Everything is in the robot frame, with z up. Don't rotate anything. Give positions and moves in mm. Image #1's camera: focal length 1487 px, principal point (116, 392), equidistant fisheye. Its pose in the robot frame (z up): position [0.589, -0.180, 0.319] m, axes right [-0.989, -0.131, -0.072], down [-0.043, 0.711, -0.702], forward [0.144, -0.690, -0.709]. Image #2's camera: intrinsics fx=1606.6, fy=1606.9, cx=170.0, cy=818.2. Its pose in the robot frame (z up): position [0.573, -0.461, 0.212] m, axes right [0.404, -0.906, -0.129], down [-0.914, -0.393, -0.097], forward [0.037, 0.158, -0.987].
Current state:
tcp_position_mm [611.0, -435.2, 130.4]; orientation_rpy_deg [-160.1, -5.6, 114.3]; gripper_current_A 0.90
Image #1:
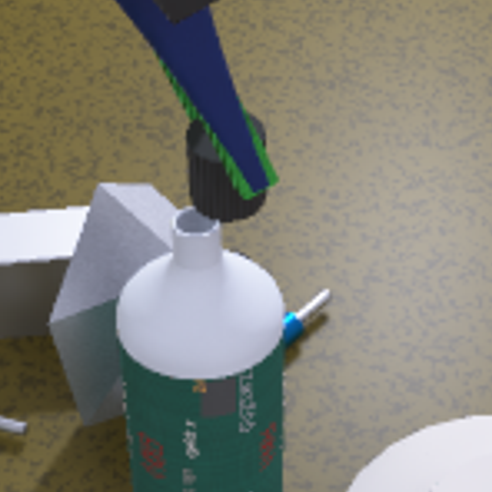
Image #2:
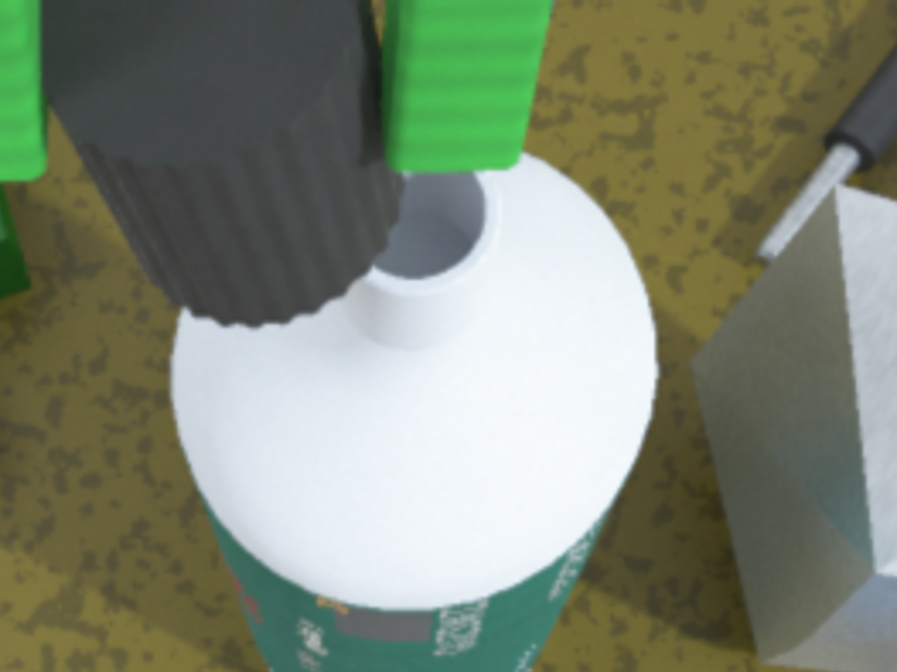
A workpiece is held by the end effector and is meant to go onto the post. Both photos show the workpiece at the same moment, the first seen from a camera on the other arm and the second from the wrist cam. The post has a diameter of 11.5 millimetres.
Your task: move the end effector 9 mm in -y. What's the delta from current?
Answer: [0.0, -9.0, 0.0]
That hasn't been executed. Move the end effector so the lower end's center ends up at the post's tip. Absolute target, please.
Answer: [619.2, -441.9, 117.2]
